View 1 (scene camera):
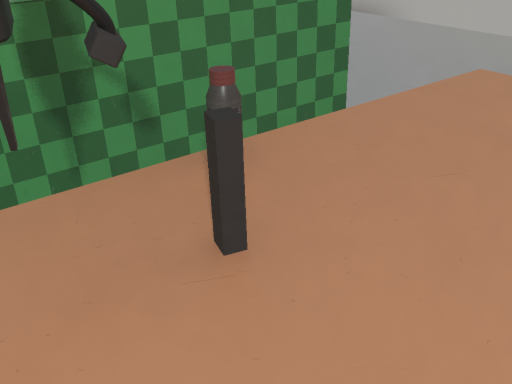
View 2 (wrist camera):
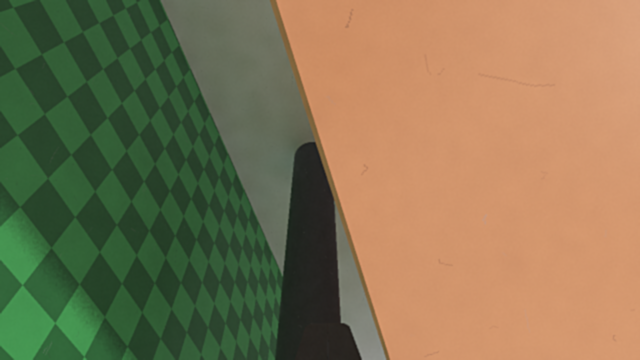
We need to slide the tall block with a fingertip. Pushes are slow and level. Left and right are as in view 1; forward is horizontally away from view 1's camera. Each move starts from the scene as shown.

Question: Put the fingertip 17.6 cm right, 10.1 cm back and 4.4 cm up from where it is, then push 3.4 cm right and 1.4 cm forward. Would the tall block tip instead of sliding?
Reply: Yes

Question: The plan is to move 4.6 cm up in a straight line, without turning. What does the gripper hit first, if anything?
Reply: Nothing

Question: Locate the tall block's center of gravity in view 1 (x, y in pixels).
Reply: (226, 183)

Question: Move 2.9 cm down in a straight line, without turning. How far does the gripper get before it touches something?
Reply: All the way

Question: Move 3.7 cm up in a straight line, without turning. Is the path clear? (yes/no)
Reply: yes
